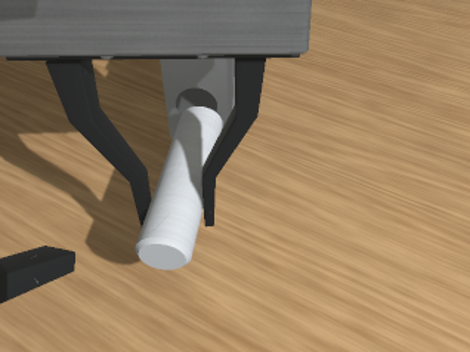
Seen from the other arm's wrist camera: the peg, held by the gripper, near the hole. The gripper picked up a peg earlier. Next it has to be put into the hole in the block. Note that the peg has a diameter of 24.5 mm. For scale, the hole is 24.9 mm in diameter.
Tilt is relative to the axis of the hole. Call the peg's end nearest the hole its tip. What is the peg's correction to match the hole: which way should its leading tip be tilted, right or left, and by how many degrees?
Left, 3 degrees
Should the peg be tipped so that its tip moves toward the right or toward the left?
Its tip should move toward the left.
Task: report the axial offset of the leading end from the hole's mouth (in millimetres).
11.8 mm
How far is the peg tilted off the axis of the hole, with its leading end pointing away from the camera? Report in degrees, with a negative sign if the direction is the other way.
-7
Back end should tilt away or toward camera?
toward
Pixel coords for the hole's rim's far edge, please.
[193, 121]
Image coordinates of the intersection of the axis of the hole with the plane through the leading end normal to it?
[193, 117]
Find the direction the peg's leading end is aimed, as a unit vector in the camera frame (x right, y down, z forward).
[0.04, -0.64, 0.77]
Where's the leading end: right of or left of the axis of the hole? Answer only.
right
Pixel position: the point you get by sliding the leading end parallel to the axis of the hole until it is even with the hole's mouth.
[204, 108]
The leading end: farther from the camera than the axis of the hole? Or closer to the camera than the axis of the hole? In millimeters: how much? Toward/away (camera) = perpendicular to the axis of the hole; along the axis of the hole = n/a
farther, 1.0 mm
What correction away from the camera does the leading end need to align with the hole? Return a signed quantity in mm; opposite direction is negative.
-1.0
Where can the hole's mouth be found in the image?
[196, 105]
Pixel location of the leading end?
[202, 120]
